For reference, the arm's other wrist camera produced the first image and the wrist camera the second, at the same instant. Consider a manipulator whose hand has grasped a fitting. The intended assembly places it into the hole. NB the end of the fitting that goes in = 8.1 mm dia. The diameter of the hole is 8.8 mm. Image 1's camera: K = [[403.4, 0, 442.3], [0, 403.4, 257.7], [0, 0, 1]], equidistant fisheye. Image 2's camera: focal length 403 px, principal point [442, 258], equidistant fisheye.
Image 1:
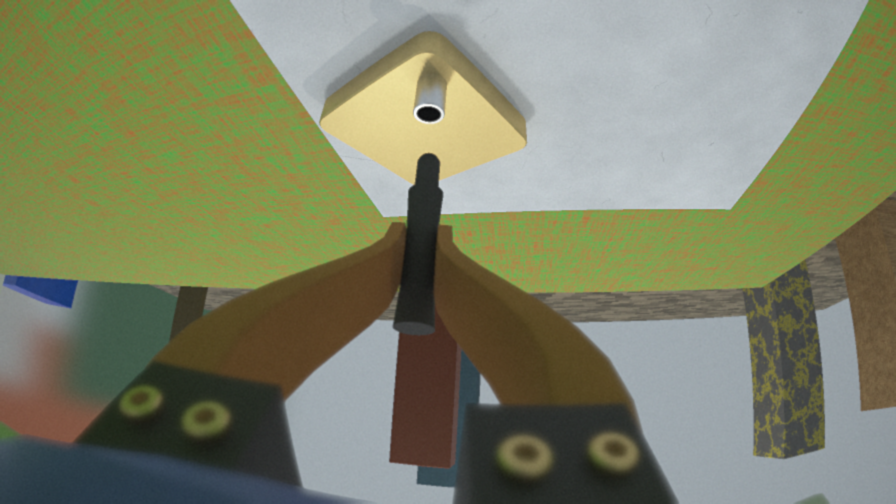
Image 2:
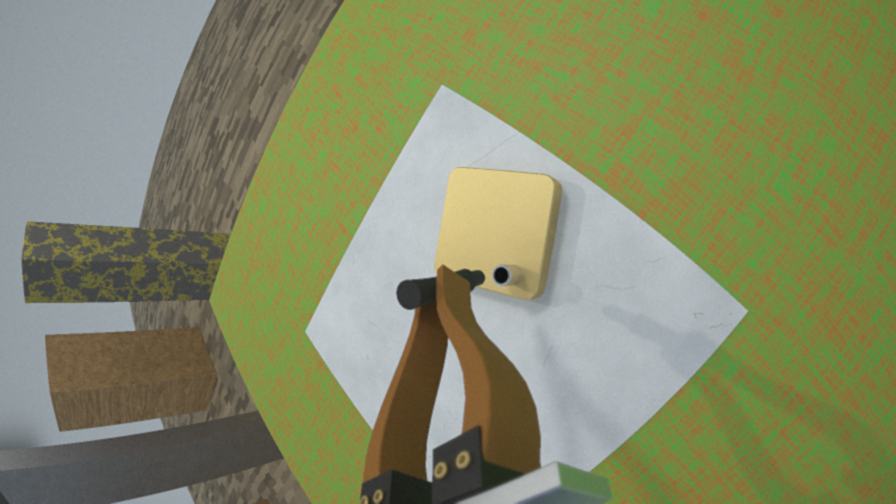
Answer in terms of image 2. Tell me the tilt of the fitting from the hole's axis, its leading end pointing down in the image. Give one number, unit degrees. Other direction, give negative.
-6
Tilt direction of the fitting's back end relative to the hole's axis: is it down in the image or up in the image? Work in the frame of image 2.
down
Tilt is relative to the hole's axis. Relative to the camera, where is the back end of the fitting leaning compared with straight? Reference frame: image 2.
Toward the camera
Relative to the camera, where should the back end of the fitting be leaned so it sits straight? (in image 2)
Away from the camera
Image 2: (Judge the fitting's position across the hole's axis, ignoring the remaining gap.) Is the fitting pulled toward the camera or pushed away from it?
pushed
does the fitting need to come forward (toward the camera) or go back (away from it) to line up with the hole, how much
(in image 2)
forward, 1.6 mm
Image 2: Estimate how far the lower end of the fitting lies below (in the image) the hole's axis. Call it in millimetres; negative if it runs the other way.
0.7
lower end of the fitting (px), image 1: [429, 158]
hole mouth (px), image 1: [428, 114]
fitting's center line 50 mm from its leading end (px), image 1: [416, 291]
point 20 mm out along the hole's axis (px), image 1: [424, 156]
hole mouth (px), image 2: [501, 275]
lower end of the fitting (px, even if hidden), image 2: [479, 277]
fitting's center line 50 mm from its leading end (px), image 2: [424, 290]
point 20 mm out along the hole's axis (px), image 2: [482, 275]
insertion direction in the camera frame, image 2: [0.58, 0.02, 0.81]
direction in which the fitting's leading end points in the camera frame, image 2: [0.52, -0.07, 0.85]
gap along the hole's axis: 20.4 mm
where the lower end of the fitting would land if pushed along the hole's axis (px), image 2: [498, 276]
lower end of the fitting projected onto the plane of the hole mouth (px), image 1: [433, 115]
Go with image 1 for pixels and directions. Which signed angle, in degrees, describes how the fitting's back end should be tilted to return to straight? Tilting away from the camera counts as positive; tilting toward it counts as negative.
+7°
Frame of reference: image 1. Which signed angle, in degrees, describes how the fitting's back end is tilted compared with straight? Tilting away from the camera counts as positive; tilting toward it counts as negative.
-7°
